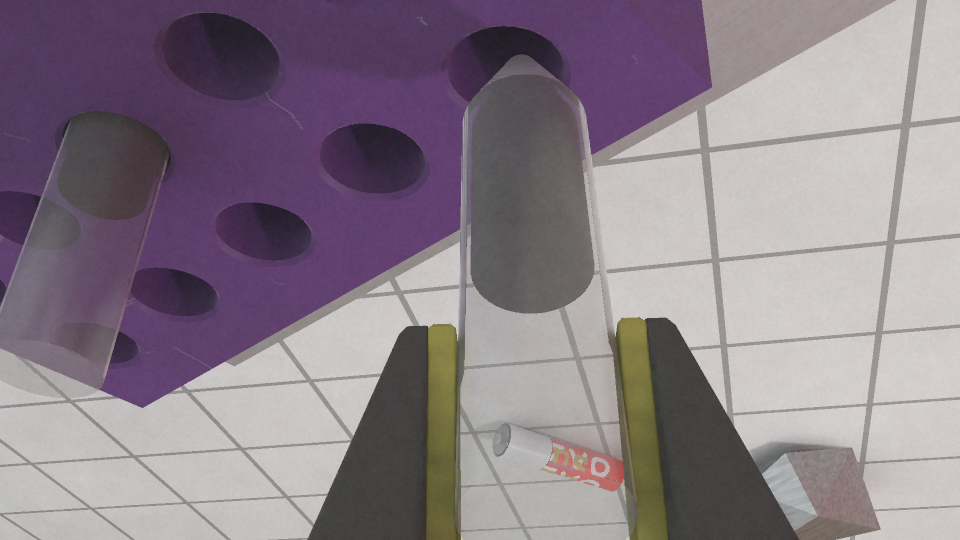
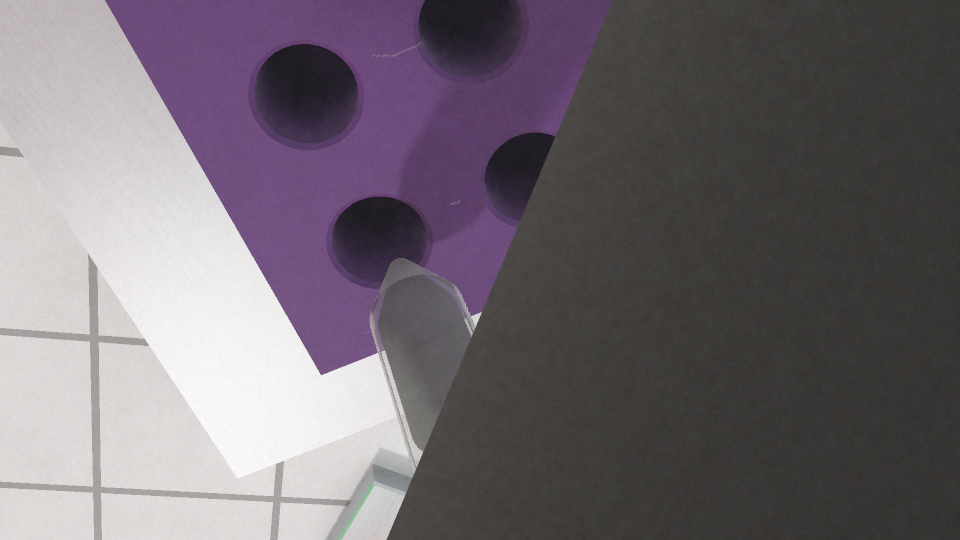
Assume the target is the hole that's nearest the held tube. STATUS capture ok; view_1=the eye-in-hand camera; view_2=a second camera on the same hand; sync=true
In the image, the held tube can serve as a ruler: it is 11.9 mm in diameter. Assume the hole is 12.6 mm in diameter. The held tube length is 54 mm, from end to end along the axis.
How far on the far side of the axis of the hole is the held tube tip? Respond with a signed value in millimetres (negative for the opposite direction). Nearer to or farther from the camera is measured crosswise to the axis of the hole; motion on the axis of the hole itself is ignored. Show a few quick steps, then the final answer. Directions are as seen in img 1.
Img 1: tip at (521, 67), hole at (505, 75)
Img 2: tip at (400, 267), hole at (379, 242)
Let g be the gap along the axis, d the offset away from img 1's camera, and s the offset to the right in img 1
s ≈ 1.6 mm
In img 1 it looks -1.0 mm out along the axis: 0.69 g + 0.72 d - 0.01 s = -1.0
In img 2 it looks 2.5 mm across the axis (right is positive): -0.93 d - 0.36 s = 2.5
Solving: g = 2.0 mm, d = -3.3 mm
So: -3.3
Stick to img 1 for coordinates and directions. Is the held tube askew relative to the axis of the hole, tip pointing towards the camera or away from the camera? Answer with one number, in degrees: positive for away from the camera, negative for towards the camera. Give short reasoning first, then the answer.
If it were straight, the held tube would be seen about 43° from end-on
It's seen about 32° from end-on
Its back end leans 43 - 32 = 11° towards the camera, so its tip points away from the camera
So: 11
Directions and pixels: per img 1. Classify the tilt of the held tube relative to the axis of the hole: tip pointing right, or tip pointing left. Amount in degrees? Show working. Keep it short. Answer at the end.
Tip at (521, 67)
50 mm back along its center line: (543, 463)
If it were straight, that would be at (507, 531)
The difference has a component of 30.2 px right
At about 13.96 px/mm, that's 30.2 / 13.96 = 2.2 mm
Its back end leans asin(2.2 / 50) = 3° that way, so its tip points left
So: 3° left
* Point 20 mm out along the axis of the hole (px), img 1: (499, 222)
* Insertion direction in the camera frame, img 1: [0.04, -0.81, 0.58]
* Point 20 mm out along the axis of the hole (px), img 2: (382, 319)
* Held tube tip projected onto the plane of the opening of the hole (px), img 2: (399, 260)
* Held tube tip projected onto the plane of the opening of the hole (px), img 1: (521, 52)
